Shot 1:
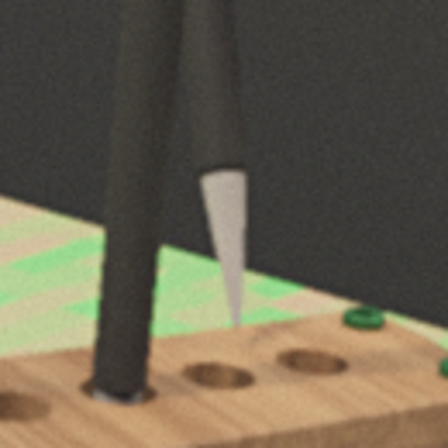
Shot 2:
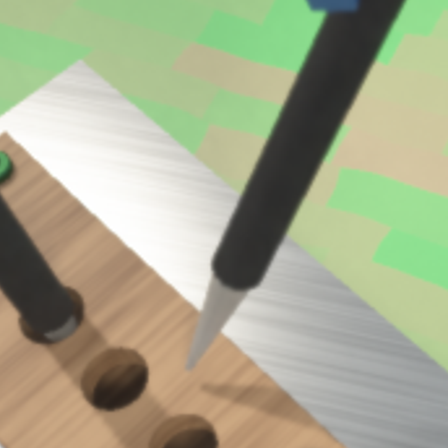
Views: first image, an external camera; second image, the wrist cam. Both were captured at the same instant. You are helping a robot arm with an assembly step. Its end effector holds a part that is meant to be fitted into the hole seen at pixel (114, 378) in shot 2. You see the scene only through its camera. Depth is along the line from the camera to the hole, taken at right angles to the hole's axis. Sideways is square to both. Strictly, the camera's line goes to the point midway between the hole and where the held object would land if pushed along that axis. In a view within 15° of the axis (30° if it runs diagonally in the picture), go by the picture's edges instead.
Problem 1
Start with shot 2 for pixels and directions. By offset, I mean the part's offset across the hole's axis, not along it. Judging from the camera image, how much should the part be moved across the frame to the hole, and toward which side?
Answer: 9 mm toward the left
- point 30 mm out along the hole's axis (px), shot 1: (246, 127)
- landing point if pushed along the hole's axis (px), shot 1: (234, 347)
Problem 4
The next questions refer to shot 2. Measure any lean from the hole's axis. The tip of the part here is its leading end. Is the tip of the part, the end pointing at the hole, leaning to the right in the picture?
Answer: No
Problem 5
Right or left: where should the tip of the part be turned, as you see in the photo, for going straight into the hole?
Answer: right
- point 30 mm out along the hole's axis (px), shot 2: (40, 272)
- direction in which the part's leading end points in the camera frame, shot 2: [-0.42, 0.71, 0.57]
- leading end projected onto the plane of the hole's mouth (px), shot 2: (193, 376)
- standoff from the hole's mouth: 0.3 cm
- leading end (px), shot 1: (237, 325)
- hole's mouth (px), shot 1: (218, 375)
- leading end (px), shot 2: (188, 368)
